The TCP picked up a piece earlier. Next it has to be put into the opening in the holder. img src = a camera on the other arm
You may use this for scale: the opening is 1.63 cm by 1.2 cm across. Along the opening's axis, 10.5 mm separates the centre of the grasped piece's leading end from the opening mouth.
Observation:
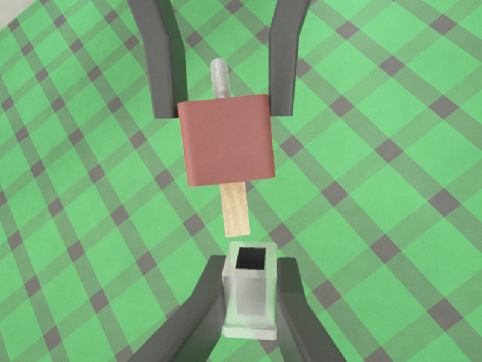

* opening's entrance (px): (251, 257)
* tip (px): (237, 231)
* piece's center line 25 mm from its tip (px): (230, 173)
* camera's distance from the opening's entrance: 13.8 cm
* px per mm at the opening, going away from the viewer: 1.4
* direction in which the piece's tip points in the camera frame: [0.11, 0.99, 0.12]
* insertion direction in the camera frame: [0.03, 0.94, 0.35]
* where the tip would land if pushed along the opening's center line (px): (238, 252)
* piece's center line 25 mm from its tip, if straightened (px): (234, 176)
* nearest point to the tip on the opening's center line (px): (250, 236)
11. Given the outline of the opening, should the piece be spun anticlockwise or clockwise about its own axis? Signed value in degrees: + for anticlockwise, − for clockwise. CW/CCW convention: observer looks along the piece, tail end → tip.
-10
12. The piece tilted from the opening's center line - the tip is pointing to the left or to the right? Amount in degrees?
right, 4°
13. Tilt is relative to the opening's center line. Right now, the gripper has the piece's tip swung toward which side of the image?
Right
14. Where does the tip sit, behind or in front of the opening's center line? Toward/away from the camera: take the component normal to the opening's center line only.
behind
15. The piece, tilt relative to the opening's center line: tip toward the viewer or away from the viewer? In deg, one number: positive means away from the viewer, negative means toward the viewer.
-13
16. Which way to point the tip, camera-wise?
Away from the camera.
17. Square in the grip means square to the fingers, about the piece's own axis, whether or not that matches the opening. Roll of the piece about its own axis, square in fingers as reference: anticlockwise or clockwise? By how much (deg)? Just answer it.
anticlockwise, 11°
